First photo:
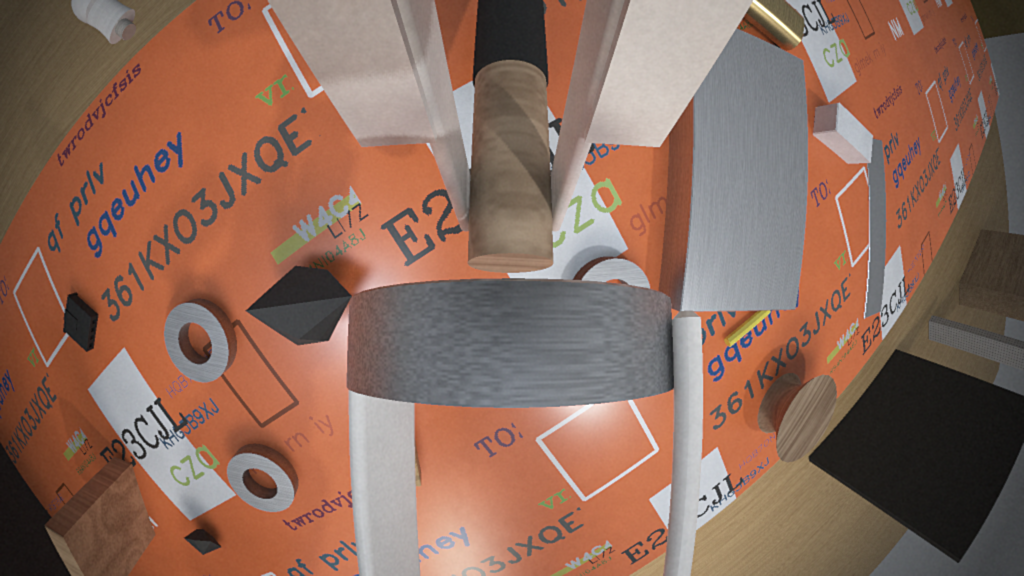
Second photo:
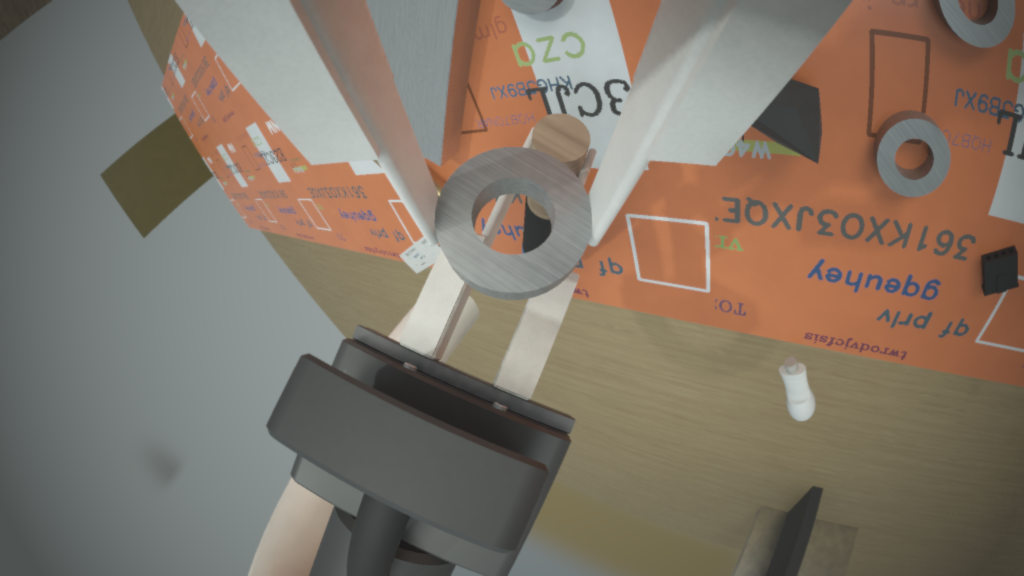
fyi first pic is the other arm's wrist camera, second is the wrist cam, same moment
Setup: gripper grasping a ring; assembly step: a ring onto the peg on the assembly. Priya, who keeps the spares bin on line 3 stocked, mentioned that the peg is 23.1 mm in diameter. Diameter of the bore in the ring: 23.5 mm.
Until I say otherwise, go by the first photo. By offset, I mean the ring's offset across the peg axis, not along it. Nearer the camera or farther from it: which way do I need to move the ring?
Farther from it.

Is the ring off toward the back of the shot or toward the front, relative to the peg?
Toward the front

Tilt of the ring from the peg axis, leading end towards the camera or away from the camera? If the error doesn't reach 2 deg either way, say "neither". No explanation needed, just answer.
neither

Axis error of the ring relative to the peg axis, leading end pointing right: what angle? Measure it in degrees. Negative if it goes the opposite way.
0.0
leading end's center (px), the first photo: (510, 308)
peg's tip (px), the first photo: (510, 264)
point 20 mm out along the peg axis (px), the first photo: (510, 338)
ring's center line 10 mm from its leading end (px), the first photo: (510, 378)
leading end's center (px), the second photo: (513, 228)
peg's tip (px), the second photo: (561, 136)
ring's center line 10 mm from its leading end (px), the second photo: (513, 216)
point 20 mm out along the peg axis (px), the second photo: (567, 106)
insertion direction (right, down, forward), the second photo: [0.01, 0.24, 0.97]
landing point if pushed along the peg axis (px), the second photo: (513, 246)
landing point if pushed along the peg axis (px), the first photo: (510, 190)

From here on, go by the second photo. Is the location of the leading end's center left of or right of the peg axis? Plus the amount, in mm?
left, 12.1 mm

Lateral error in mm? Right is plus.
-12.1 mm
